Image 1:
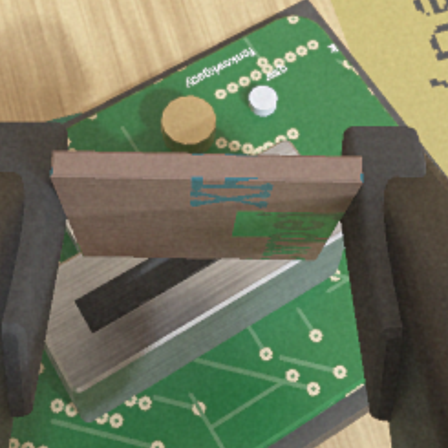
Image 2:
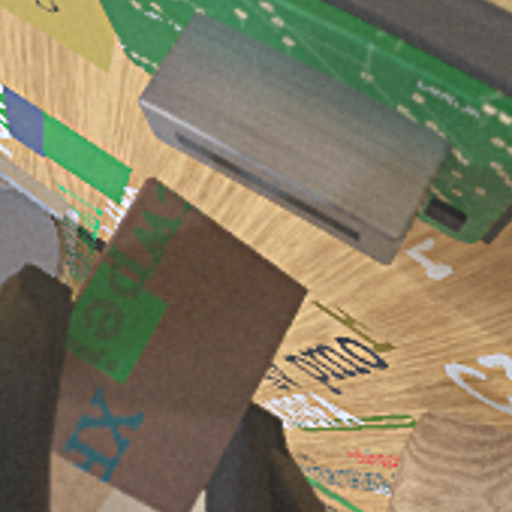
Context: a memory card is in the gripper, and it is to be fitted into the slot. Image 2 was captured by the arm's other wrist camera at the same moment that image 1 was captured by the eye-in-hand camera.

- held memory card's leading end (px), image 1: (199, 248)
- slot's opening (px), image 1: (187, 256)
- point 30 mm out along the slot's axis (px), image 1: (185, 134)
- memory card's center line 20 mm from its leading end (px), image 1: (203, 202)
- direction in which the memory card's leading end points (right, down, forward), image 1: [-0.03, 0.38, 0.93]
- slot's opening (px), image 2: (265, 185)
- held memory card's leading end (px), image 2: (230, 235)
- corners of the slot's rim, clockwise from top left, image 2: (172, 130), (361, 234), (358, 242), (177, 142)
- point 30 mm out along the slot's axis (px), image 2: (134, 398)
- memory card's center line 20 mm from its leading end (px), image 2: (147, 384)
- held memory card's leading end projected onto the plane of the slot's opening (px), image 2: (264, 179)
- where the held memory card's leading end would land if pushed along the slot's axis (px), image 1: (199, 274)
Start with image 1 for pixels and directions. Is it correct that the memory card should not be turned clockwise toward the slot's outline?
Yes
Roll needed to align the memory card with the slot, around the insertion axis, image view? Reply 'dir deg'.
ccw 32
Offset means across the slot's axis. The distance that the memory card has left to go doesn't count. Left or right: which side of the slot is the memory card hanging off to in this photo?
right
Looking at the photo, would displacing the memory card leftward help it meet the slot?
Yes
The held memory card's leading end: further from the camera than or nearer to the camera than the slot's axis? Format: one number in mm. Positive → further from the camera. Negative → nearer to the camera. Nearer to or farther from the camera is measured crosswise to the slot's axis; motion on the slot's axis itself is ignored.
-2
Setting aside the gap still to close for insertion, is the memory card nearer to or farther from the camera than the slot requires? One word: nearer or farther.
nearer
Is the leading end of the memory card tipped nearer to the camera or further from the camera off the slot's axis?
further
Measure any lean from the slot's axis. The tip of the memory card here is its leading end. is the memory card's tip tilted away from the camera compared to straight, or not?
yes
